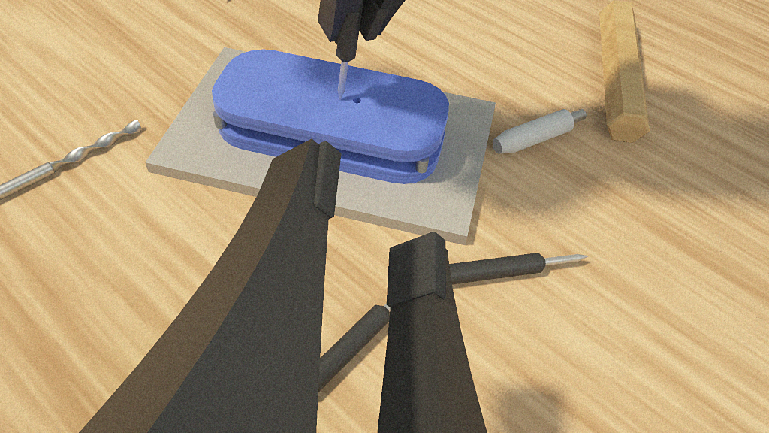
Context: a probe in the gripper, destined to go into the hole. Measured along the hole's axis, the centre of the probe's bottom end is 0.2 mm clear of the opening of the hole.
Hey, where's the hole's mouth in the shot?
[357, 100]
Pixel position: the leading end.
[339, 99]
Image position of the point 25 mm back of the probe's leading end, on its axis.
[346, 46]
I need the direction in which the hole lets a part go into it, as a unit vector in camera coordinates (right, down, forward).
[-0.05, 0.63, 0.77]
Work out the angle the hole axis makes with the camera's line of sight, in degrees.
49°
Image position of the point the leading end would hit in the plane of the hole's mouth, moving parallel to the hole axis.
[339, 100]
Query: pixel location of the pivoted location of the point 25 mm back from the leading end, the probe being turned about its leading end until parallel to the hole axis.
[340, 51]
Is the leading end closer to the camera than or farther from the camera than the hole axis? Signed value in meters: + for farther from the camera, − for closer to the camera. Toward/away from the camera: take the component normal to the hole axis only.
0.000
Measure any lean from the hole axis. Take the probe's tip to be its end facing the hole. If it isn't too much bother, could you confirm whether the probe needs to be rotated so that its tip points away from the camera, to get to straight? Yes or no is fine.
Yes
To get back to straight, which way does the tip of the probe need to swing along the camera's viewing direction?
Away from the camera
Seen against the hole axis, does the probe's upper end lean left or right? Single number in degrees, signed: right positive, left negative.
+6
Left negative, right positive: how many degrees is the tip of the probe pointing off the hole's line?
-6°
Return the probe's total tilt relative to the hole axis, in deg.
11°
